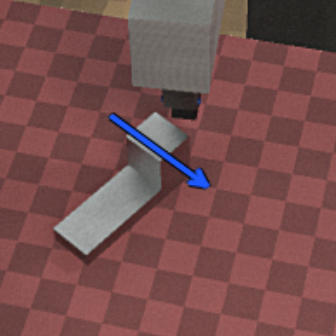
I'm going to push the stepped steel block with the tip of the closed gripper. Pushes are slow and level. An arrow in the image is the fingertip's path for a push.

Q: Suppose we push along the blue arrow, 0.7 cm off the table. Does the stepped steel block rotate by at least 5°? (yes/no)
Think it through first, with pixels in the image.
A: The push goes from (112, 116) to (205, 184).
In the image, it goes mostly right.
The center of mass is at (137, 181). Projected to the push's height, it's at (137, 187).
The push's line passes above the center of mass.
Pushing right, above the center of mass, turns it clockwise.
Answer: yes
